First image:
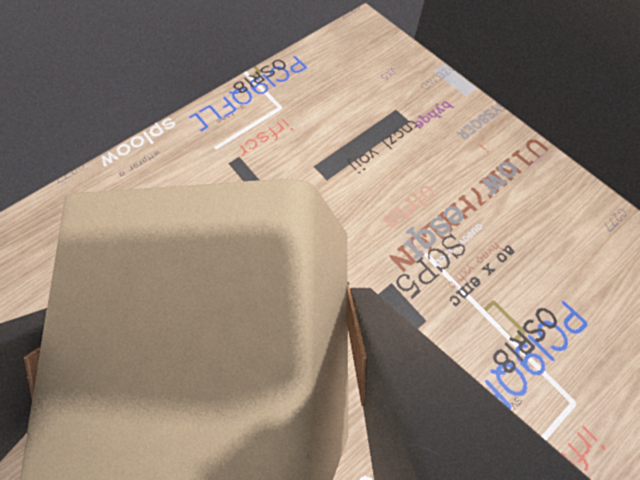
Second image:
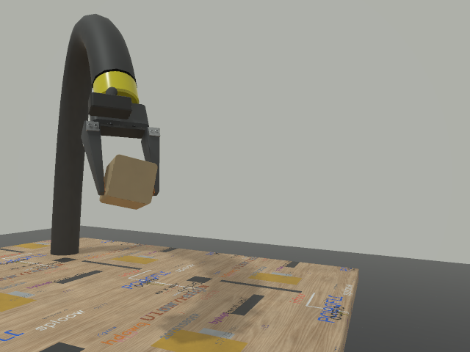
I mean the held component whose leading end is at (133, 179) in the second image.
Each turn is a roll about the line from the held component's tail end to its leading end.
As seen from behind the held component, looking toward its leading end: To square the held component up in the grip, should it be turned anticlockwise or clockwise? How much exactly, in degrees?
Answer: clockwise, 12 deg
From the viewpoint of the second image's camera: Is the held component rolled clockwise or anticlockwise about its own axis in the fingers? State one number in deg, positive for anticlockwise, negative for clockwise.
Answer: -12
